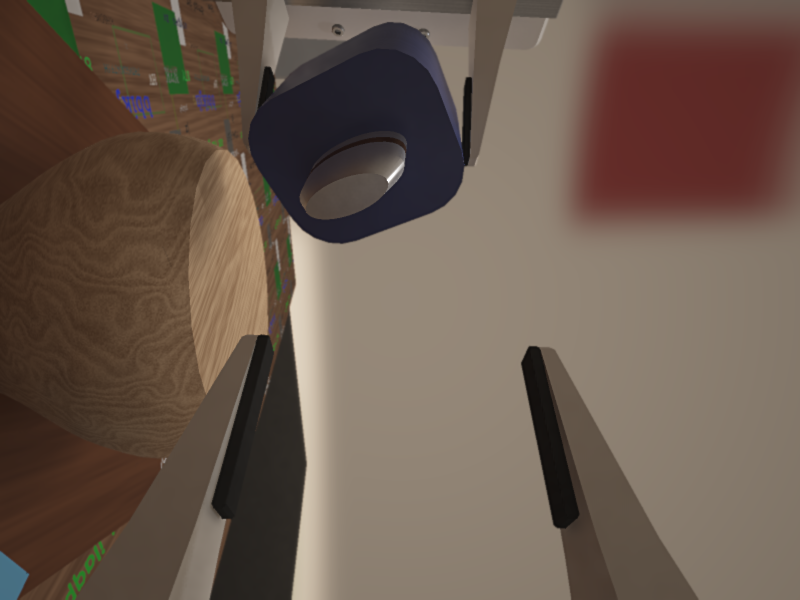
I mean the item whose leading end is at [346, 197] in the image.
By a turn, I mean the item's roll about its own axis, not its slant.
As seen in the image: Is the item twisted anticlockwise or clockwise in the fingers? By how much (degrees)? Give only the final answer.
27° anticlockwise
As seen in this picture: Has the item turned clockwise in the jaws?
no
